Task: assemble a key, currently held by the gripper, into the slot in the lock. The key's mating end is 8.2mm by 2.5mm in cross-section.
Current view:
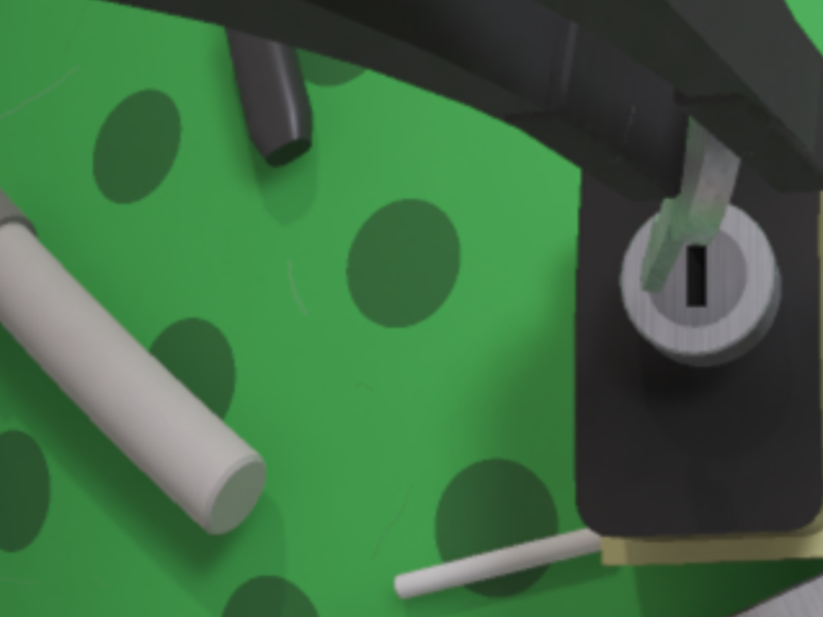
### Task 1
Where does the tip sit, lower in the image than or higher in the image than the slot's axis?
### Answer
Lower
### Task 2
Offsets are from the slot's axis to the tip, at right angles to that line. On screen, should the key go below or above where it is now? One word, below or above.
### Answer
above
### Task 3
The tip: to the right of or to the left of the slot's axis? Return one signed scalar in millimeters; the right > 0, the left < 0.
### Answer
-5.0
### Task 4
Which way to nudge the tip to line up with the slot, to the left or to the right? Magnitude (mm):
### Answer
Right, 5.0 mm
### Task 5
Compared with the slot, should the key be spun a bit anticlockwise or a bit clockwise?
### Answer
anticlockwise
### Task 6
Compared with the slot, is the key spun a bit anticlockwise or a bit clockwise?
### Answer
clockwise
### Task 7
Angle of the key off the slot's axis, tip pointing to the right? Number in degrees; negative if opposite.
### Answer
-19.9
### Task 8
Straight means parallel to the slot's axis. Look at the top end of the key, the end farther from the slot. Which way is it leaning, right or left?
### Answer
Right
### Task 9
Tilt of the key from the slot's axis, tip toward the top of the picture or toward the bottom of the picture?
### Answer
Down
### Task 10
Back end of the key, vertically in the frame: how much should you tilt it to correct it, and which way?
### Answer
9.8°, down
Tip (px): (650,271)
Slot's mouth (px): (696,275)
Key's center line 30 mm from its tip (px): (697,167)
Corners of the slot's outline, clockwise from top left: (686,244), (707,243), (706,306), (685,307)
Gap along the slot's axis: 7.3 mm
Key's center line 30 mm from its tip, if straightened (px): (597,204)
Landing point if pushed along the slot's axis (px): (660,283)
